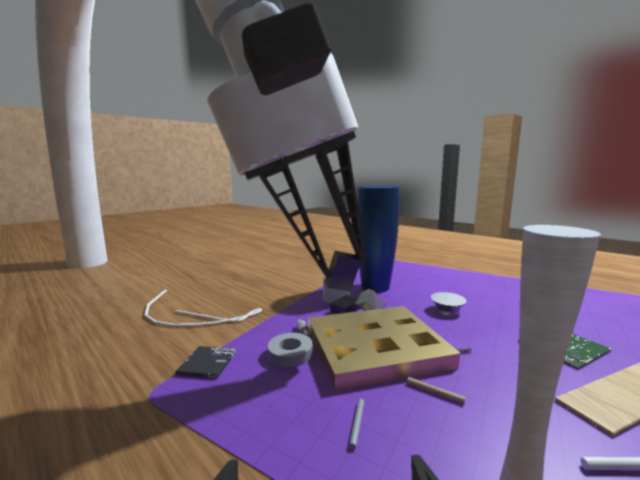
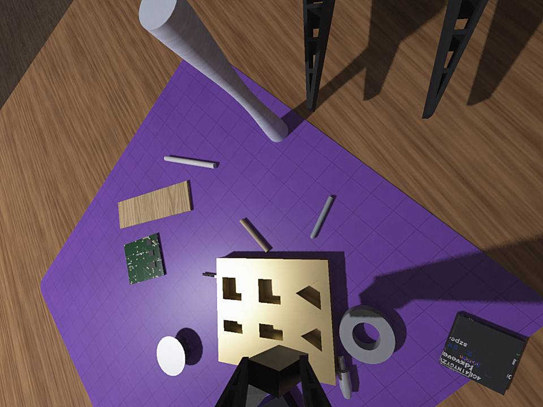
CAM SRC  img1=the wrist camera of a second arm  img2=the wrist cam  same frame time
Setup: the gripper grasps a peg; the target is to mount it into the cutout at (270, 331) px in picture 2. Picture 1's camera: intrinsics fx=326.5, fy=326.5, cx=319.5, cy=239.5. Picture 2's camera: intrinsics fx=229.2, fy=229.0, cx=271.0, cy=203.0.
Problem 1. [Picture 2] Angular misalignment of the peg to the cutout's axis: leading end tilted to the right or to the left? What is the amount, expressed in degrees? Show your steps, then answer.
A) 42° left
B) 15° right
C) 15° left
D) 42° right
Leading end at [292, 359]
30 mm back along its center line: [263, 376]
If it were straight, that would be at [276, 391]
The difference has a component of 14.4 px to the left
At about 1.8 px/mm, that's 14.4 / 1.8 = 8.0 mm
Its back end leans asin(8.0 / 30) = 15° that way, so its leading end points to the right
Final answer: B
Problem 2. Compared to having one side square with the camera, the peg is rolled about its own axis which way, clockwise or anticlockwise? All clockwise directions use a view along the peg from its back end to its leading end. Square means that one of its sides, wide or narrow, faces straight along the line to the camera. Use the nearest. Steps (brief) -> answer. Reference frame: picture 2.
Across its leading end, its midline runs from [292, 370] to [293, 348]
Square to the camera, that would run from [297, 369] to [288, 349]
So it's rolled about 35° clockwise
Final answer: Clockwise
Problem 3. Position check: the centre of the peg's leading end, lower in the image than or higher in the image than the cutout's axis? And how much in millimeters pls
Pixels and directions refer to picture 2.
9.9 mm higher
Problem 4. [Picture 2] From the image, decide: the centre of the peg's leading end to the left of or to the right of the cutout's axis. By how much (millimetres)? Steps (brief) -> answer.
Leading end at [292, 359], cutout at [270, 331]
Gap along the axis ≈ 48.6 mm
Pushed straight in, it lands at [309, 327]
Its miss has a component of 39.1 px to the right
Scale that way ≈ 1.12 px/mm
Offset = 39.1 / 1.12 = 34.9 mm
Final answer: 34.9 mm right
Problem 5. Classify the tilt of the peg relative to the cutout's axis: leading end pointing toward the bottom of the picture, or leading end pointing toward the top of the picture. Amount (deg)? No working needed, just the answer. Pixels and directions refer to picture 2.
9° down
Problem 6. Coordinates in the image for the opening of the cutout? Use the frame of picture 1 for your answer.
[369, 326]
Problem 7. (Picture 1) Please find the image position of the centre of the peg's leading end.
[337, 286]
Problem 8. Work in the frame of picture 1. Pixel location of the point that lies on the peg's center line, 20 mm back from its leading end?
[344, 267]
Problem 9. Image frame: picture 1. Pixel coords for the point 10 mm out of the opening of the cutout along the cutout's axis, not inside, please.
[369, 317]
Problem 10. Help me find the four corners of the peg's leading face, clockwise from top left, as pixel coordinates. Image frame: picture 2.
[278, 344], [308, 353], [308, 375], [278, 364]
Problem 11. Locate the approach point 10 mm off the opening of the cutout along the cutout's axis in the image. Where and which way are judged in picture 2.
[266, 337]
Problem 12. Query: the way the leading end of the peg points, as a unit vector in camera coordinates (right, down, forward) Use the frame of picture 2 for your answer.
[0.60, 0.22, 0.77]
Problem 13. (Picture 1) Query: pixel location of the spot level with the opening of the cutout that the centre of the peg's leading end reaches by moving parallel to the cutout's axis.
[337, 335]
